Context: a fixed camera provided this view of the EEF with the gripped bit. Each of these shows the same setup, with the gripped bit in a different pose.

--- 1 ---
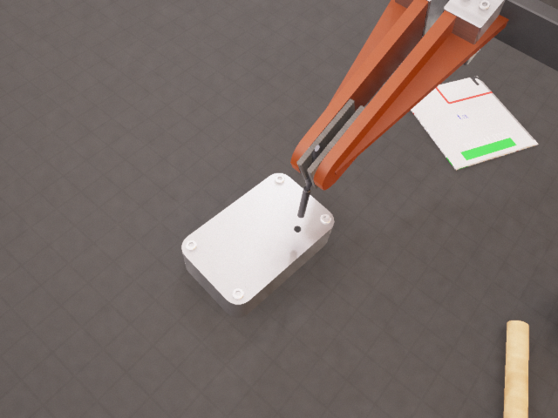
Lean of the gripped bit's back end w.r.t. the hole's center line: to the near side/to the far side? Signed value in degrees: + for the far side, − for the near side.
0
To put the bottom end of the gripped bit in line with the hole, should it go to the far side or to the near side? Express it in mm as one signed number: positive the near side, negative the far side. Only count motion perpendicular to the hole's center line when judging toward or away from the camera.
0.0
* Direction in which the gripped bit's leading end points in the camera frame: [-0.08, 0.54, 0.84]

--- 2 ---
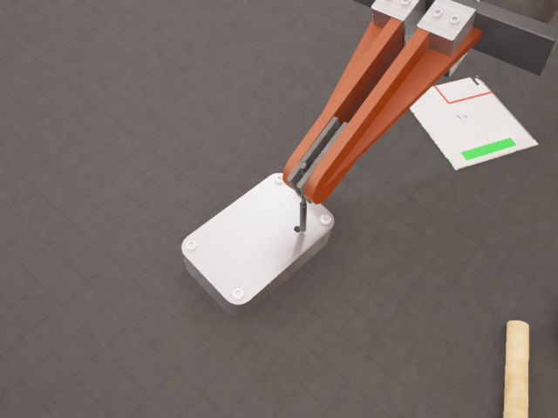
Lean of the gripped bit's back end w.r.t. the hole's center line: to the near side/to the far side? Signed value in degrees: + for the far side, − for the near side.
0
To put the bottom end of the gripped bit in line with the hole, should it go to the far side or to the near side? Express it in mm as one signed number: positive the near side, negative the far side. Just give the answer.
-0.6
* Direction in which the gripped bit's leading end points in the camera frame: [0.04, 0.56, 0.83]

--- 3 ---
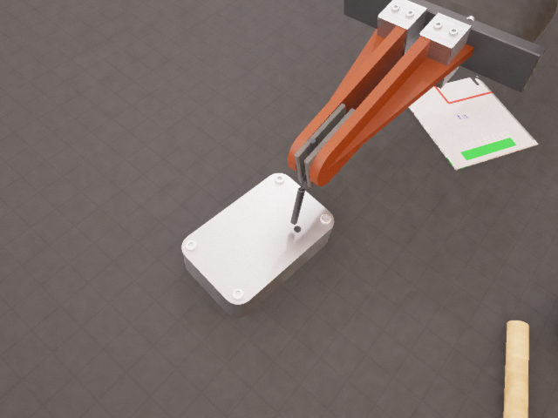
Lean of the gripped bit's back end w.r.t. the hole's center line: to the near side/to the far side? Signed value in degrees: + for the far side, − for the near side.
13
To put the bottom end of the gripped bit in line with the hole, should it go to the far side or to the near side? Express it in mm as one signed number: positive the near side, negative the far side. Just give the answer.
0.3
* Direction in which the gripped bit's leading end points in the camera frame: [-0.14, 0.71, 0.69]

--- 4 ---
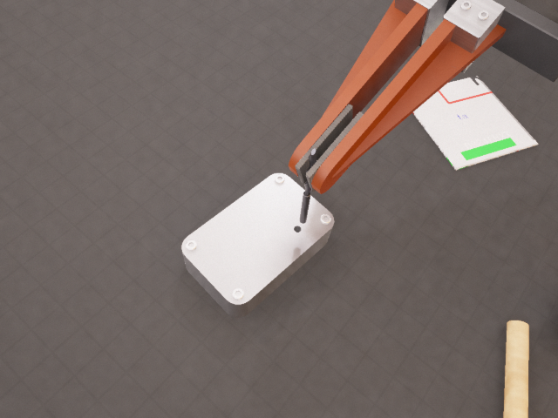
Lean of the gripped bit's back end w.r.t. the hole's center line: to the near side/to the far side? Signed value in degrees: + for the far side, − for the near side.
1
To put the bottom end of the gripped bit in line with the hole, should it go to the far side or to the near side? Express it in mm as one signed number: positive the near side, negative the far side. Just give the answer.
-1.0
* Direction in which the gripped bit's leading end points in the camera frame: [-0.04, 0.57, 0.82]

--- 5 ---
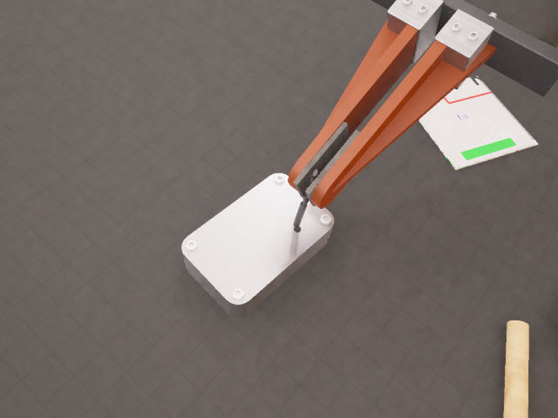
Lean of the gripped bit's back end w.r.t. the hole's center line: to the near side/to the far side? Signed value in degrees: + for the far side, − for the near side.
-5
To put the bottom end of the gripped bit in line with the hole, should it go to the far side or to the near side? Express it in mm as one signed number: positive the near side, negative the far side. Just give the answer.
2.1
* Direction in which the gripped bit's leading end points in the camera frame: [-0.12, 0.46, 0.88]

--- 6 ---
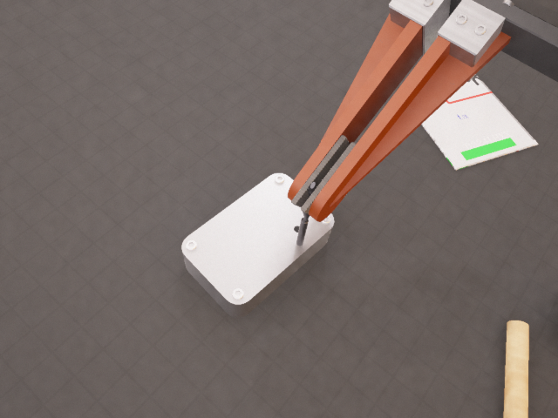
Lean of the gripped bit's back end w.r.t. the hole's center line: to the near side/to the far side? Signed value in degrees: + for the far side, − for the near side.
-1
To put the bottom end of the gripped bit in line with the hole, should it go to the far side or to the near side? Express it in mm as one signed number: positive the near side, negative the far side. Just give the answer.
-7.7
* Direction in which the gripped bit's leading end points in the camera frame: [-0.07, 0.53, 0.84]

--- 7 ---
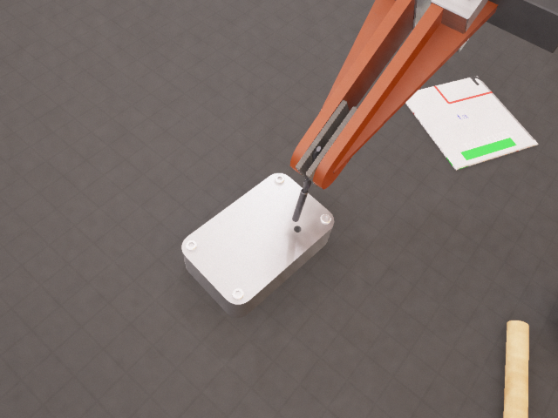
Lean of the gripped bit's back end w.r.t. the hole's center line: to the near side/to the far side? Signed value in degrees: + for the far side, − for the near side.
5
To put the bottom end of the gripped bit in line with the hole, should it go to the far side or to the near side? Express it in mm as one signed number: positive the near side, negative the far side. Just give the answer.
1.4
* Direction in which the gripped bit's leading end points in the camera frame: [-0.16, 0.60, 0.79]
